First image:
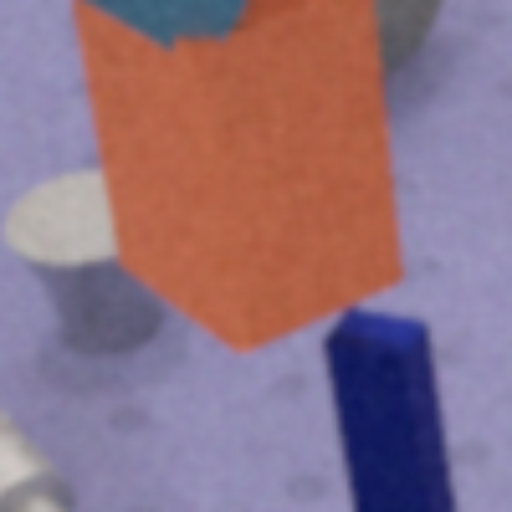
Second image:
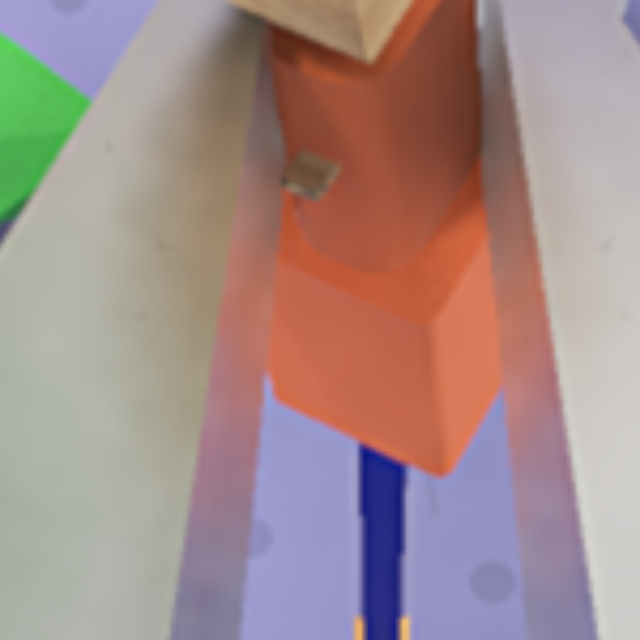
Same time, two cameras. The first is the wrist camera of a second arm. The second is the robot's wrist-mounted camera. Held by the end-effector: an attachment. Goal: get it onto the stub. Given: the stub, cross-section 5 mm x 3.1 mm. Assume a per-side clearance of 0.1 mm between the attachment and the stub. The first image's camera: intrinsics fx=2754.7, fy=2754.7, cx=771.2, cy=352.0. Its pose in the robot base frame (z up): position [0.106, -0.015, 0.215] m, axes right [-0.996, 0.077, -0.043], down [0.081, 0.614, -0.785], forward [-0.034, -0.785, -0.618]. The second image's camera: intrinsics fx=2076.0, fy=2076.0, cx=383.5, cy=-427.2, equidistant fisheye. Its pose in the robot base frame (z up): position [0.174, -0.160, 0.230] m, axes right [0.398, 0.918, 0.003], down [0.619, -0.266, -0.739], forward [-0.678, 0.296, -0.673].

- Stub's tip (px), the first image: [374, 325]
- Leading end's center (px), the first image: [261, 273]
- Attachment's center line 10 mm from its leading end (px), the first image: [237, 114]
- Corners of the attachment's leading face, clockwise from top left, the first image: [113, 264], [280, 193], [410, 282], [240, 360]
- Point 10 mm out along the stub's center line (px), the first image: [349, 176]
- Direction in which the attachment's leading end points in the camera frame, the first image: [0.02, 0.82, 0.57]
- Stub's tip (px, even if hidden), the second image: [383, 291]
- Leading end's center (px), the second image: [413, 348]
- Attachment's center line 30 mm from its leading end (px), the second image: [375, 38]
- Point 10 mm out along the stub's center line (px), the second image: [384, 204]
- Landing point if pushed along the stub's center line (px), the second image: [412, 376]
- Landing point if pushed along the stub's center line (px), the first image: [271, 326]
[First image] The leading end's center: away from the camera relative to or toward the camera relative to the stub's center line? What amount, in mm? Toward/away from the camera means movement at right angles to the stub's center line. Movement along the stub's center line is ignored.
Away, 2 mm
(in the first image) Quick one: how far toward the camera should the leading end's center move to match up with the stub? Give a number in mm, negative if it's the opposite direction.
2
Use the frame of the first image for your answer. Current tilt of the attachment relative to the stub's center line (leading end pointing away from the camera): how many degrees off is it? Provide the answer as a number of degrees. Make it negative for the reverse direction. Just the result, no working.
-3
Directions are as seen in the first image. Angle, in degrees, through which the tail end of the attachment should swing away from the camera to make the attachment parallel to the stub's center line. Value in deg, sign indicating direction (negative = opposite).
-3
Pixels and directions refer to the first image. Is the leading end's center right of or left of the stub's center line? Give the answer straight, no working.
Left
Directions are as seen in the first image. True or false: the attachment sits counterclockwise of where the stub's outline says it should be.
False.
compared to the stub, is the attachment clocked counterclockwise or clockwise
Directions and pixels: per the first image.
clockwise
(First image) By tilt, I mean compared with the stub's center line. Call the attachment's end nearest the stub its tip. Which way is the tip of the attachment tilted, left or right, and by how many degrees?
Left, 2 degrees
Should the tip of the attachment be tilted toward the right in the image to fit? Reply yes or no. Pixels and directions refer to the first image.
yes
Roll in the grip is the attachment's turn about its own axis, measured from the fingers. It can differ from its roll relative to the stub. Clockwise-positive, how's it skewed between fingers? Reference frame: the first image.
+29°
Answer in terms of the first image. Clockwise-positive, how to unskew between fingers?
-29°
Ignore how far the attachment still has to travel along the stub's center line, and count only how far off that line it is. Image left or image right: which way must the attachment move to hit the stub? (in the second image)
Image left
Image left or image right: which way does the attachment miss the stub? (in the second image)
Image right
